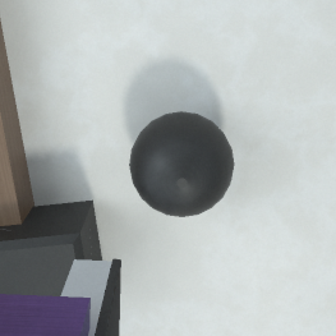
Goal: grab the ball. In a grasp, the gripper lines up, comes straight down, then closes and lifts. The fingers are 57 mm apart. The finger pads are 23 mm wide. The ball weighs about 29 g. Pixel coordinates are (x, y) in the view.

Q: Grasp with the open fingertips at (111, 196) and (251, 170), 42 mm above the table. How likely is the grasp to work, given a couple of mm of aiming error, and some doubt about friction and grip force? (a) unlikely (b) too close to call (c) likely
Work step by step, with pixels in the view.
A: Way in: clear.
The fingers overlap it by 3 mm from their tips.
They meet a corner or a slope.
That's too steep for friction to hold.
Answer: a
